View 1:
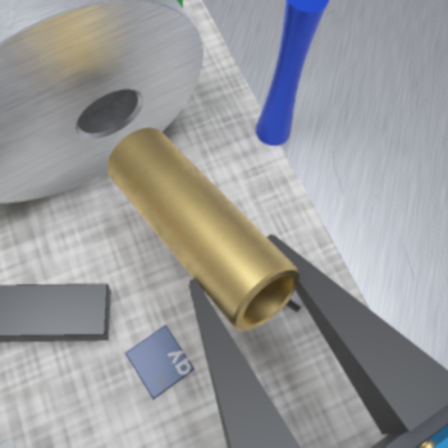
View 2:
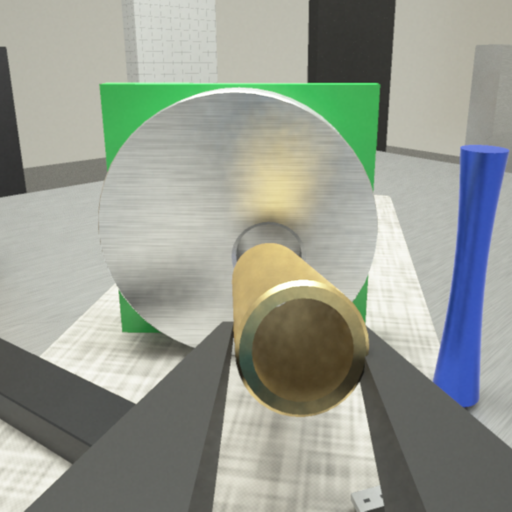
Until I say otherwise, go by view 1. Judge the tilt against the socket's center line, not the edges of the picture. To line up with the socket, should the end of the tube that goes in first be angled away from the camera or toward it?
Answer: toward

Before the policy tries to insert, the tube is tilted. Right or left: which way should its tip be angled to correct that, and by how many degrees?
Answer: Right, 9 degrees

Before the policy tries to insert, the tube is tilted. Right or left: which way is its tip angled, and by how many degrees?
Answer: Left, 9 degrees

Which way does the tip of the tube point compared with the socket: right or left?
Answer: Left

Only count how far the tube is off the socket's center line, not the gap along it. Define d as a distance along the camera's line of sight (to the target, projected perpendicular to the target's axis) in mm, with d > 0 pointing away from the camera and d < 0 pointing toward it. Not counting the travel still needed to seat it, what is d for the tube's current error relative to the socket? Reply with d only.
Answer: -1

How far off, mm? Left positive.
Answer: -1 mm

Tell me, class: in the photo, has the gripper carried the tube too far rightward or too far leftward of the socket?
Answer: It has carried it too far rightward.
